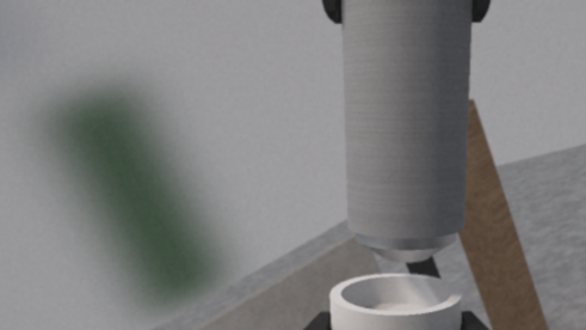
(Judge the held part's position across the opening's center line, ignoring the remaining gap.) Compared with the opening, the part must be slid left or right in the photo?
Left

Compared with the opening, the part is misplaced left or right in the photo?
Right

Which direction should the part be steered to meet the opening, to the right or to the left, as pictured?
It should be steered to the left.

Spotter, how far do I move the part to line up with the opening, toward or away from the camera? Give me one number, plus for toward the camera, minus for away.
+3.2 mm

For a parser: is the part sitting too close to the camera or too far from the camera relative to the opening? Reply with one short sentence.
It is too far from the camera.
